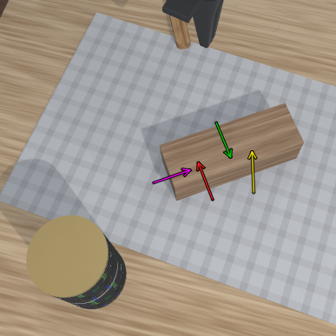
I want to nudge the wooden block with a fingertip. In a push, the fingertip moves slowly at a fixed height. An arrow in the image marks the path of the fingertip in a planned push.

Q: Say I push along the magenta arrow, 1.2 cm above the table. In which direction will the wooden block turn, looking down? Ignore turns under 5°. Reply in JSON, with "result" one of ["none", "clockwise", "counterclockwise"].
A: {"result": "none"}
